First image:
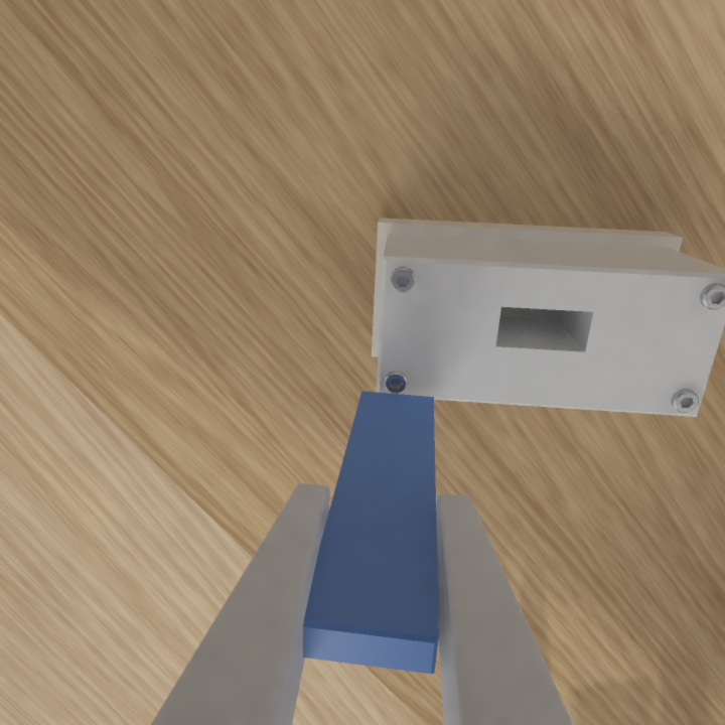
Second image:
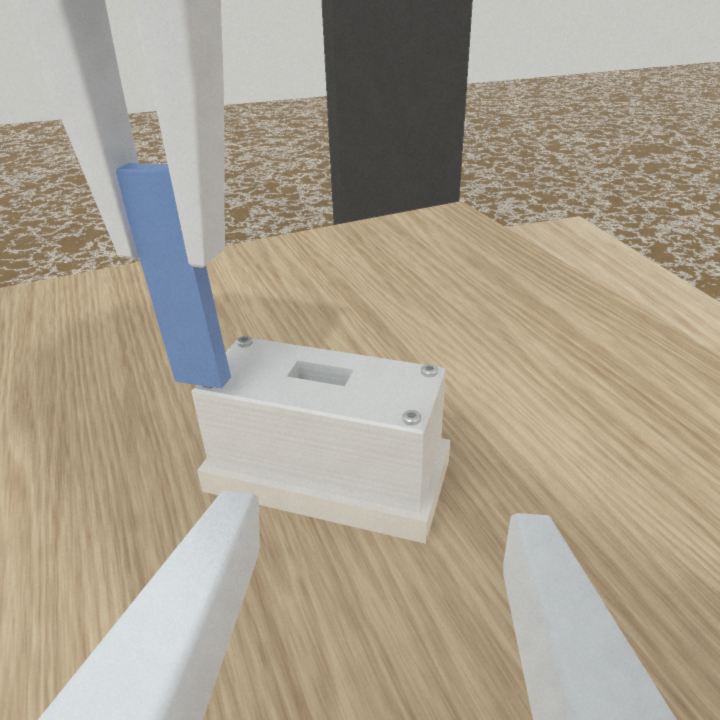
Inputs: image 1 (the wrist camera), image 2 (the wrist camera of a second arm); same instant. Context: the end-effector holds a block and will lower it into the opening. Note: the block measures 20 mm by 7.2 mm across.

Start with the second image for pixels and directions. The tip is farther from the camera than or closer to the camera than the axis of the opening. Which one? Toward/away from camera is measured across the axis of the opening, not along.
closer
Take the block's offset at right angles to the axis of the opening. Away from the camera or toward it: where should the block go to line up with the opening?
Away from it
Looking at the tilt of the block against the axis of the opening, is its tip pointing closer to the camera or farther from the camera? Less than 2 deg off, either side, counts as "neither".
neither
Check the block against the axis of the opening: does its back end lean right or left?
left
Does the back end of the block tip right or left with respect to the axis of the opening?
left
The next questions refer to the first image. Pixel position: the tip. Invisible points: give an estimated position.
(396, 404)
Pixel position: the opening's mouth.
(543, 329)
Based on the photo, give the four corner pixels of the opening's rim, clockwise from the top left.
(501, 306), (593, 311), (585, 352), (495, 346)
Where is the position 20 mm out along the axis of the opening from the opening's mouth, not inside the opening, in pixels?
(563, 356)
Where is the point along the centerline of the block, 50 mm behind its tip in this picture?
(383, 517)
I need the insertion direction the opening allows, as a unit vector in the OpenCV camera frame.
[0.07, -0.37, 0.93]
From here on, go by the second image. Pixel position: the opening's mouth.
(320, 373)
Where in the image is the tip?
(203, 380)
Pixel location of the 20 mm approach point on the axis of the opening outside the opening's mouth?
(317, 329)
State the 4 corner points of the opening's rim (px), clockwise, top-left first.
(297, 360), (353, 369), (344, 386), (286, 376)
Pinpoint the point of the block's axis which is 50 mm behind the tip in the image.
(171, 258)
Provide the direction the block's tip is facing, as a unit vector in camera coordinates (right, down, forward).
[0.07, 0.83, 0.56]
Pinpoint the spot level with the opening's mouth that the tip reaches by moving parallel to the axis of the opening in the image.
(205, 391)
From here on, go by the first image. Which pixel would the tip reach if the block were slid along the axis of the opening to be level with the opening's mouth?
(397, 396)
